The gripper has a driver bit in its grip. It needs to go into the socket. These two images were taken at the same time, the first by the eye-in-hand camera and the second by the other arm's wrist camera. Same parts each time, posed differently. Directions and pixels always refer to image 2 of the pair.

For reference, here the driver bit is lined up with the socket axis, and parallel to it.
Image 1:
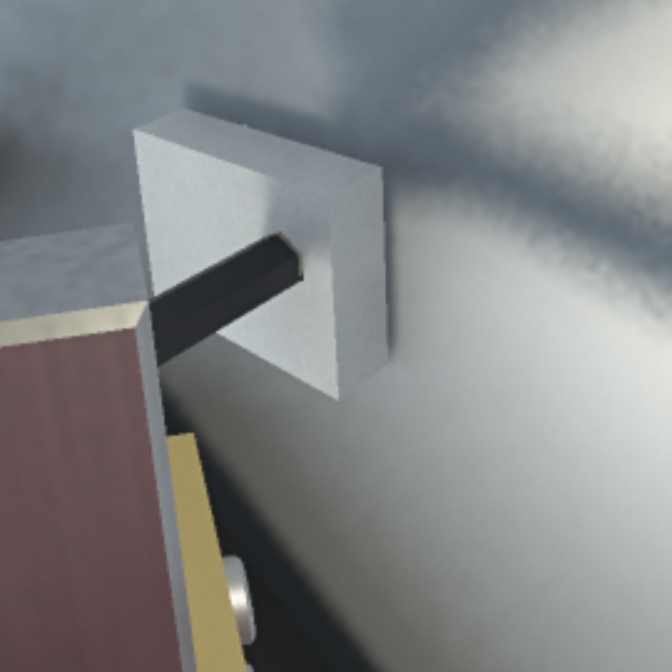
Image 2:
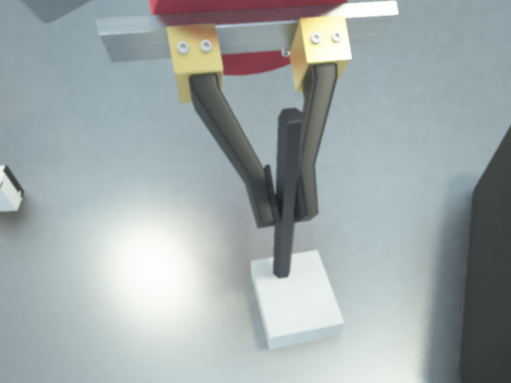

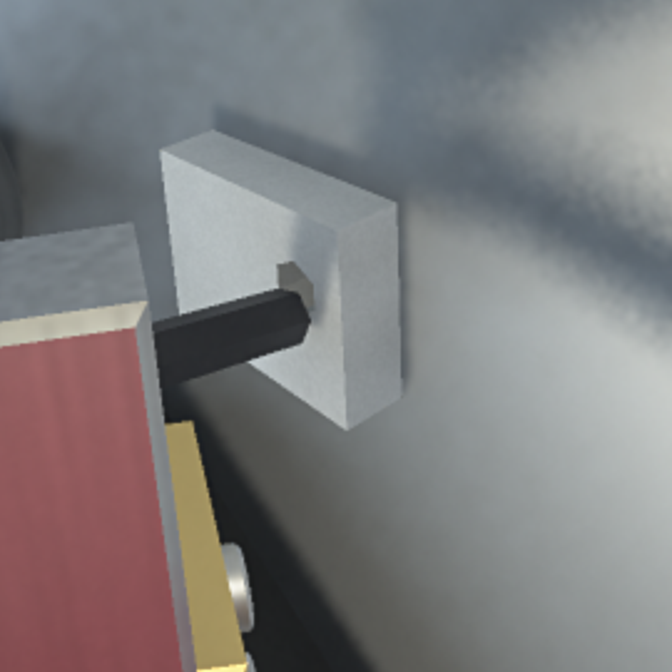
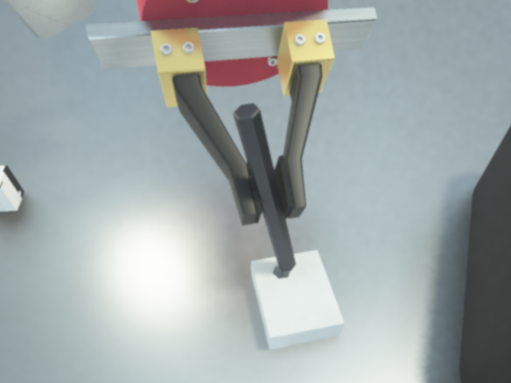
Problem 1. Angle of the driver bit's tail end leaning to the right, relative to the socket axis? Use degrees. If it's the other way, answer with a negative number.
-12
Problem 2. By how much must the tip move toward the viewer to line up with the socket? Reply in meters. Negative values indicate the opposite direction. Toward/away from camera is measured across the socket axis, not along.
0.0023
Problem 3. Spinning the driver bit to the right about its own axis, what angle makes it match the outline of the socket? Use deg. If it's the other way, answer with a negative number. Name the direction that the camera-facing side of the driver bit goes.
16
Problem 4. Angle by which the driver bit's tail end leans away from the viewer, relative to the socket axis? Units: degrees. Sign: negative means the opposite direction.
-2
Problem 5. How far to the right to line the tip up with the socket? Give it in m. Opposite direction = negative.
-0.0024
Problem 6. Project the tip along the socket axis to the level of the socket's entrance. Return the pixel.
(287, 268)
